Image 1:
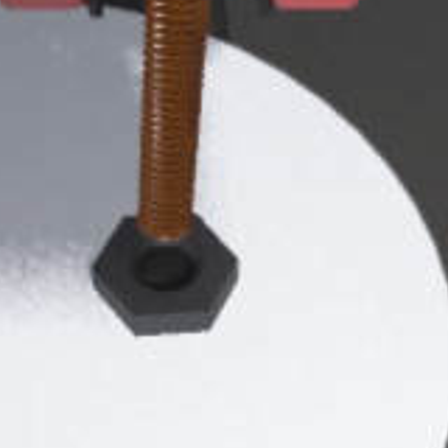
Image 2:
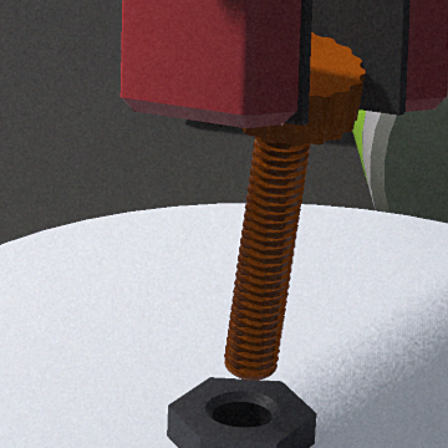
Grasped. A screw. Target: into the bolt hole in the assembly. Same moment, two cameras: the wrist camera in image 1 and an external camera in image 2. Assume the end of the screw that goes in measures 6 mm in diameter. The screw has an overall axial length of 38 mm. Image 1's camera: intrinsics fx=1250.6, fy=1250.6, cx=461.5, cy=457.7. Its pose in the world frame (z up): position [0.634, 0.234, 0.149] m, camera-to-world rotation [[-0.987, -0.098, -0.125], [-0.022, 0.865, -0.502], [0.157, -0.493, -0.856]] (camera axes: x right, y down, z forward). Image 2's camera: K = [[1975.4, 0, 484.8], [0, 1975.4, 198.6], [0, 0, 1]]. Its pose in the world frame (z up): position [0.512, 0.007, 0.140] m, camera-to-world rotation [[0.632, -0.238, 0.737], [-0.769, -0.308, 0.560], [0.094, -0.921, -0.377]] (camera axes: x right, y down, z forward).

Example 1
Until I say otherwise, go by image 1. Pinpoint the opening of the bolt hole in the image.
[165, 262]
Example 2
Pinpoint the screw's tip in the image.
[164, 223]
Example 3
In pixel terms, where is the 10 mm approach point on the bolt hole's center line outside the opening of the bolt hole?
[161, 204]
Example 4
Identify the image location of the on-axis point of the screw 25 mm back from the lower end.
[176, 23]
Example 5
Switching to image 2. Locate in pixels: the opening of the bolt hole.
[242, 409]
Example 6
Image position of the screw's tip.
[250, 365]
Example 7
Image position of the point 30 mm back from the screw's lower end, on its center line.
[283, 131]
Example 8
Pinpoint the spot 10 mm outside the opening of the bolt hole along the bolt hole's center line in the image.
[246, 328]
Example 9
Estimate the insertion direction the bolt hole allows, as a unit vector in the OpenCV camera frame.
[-0.09, 0.92, 0.38]
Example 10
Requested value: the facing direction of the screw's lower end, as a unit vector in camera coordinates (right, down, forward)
[-0.18, 0.84, 0.51]
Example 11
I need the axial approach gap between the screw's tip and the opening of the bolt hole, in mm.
6 mm
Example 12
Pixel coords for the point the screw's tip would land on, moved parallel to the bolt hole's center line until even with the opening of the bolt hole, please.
[247, 412]
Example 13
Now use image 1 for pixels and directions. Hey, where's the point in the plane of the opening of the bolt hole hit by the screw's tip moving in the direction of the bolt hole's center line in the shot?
[166, 257]
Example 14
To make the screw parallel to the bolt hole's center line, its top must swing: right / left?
left
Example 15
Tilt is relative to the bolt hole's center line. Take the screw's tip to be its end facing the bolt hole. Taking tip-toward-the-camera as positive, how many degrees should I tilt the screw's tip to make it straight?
-9 degrees
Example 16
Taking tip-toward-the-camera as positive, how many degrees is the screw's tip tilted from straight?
9 degrees
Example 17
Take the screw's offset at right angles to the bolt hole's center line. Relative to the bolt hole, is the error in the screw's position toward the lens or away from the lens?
Away from the lens
